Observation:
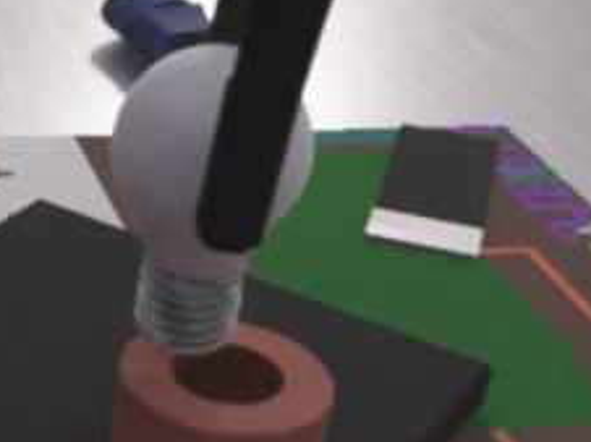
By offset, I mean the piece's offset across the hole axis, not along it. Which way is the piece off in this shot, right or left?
It's off to the left.

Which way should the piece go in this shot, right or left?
It should go right.

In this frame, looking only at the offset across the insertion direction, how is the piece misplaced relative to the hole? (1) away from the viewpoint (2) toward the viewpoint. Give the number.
1

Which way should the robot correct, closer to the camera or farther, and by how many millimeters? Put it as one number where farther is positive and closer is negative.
-2.8 mm

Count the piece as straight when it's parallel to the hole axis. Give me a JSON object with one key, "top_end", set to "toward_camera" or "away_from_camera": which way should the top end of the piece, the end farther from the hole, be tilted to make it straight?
{"top_end": "away_from_camera"}

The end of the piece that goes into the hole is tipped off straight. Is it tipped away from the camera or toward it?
away

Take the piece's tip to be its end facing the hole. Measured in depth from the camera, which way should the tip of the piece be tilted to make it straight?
Toward the camera
